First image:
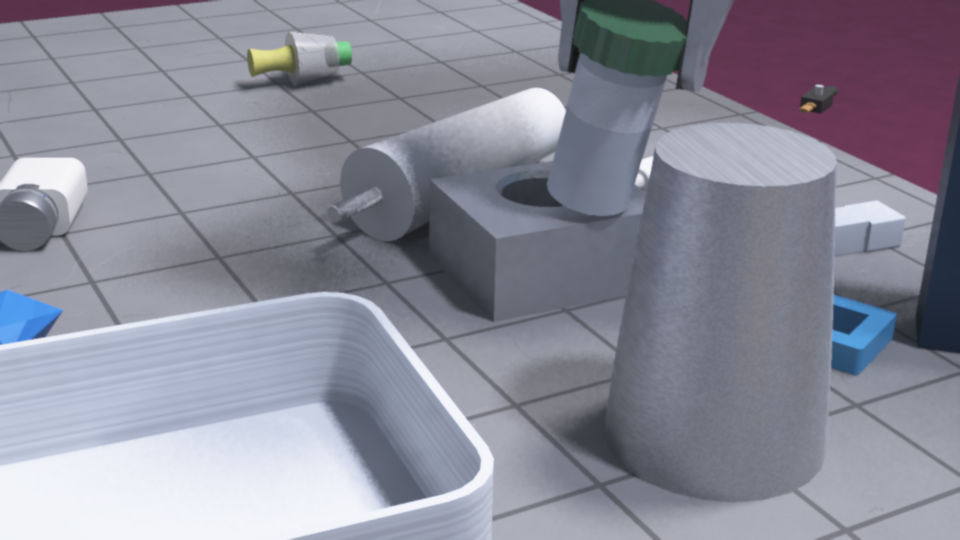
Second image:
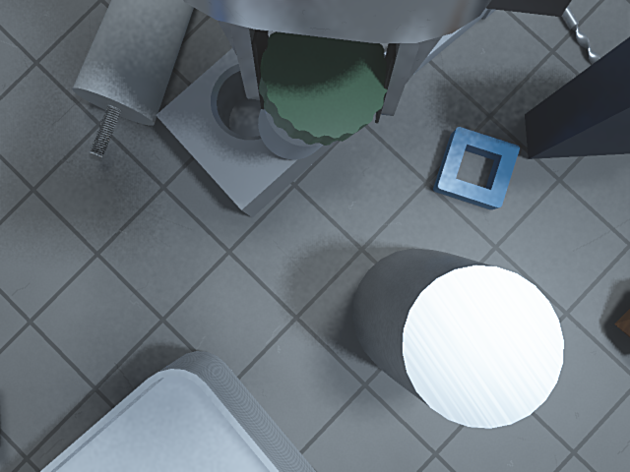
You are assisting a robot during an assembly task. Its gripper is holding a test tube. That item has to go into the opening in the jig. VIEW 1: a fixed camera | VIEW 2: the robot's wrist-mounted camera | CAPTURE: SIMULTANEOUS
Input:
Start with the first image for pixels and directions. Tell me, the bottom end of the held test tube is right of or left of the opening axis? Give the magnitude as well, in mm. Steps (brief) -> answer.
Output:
Tip at (587, 195), opening at (544, 188)
Gap along the axis ≈ 4.4 mm
Pushed straight in, it lands at (586, 208)
Its miss has a component of 43.4 px right
Scale that way ≈ 3.1 px/mm
Offset = 43.4 / 3.1 = 14.0 mm
Answer: 14.0 mm right
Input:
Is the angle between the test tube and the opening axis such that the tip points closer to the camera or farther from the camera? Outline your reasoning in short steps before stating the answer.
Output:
If it were straight, the test tube would be seen about 68° from end-on
It's seen about 61° from end-on
Its top leans 68 - 61 = 7° closer to the camera, so its tip points farther from the camera
Answer: Farther
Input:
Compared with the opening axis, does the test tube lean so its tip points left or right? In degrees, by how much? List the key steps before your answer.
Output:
Tip at (587, 195)
50 mm back along its center line: (626, 52)
If it were straight, that would be at (596, 41)
The difference has a component of 30.4 px right
At about 3.37 px/mm, that's 30.4 / 3.37 = 9.0 mm
Its top leans asin(9.0 / 50) = 10° that way, so its tip points left
Answer: 10° left
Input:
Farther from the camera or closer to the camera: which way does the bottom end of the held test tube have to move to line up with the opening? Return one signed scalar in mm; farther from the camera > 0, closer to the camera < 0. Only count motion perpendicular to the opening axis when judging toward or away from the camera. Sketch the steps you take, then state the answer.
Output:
The first image: tip at (587, 195), opening at (544, 188)
The second image: tip at (292, 125), opening at (250, 100)
Let g be the gap along the axis, d the offset away from the first image's camera, and s the offset to the right in the first image
s ≈ 14.0 mm
In the first image it looks -1.7 mm out along the axis: 0.93 g + 0.38 d - 0.01 s = -1.7
In the second image it looks -14.4 mm out along the axis: 0.38 g + 0.91 d - 0.16 s = -14.4
Solving: g = 4.6 mm, d = -15.3 mm
Answer: 15.3
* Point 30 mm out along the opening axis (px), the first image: (548, 100)
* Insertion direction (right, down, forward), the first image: [-0.02, 0.90, 0.43]
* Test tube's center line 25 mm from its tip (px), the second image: (303, 109)
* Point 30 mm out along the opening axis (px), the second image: (236, 67)
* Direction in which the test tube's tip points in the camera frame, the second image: [-0.19, -0.02, 0.98]
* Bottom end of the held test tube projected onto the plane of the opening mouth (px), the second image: (293, 129)
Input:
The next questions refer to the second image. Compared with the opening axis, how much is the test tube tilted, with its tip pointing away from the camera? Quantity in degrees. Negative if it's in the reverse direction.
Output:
8
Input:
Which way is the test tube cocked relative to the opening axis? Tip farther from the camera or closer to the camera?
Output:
Farther
